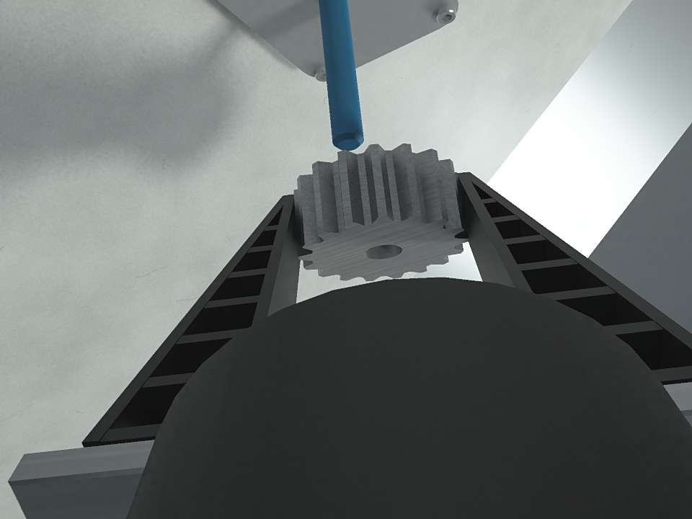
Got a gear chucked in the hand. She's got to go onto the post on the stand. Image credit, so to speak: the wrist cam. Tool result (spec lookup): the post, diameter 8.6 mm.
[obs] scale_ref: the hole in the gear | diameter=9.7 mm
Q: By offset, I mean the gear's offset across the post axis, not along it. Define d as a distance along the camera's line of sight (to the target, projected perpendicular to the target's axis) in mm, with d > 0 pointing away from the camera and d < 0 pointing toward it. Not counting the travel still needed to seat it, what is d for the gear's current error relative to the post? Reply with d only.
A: 1
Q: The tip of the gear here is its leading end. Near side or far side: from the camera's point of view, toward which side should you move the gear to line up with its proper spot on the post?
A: Near side
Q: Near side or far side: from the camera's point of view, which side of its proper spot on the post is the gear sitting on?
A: Far side
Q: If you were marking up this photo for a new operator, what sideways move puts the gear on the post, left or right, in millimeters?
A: Left, 6 mm
